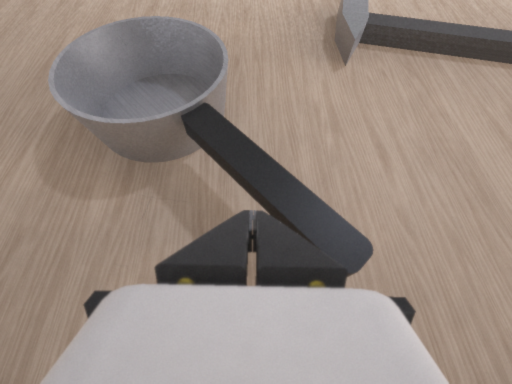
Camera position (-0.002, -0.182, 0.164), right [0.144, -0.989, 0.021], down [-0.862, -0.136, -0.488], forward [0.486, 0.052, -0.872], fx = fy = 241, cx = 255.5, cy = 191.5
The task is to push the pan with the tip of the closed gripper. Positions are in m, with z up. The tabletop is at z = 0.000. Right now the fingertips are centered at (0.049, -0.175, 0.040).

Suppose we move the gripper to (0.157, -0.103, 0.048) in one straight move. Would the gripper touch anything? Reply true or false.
true

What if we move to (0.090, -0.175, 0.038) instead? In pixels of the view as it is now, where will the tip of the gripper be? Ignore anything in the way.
(262, 162)

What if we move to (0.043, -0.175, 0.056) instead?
(251, 219)
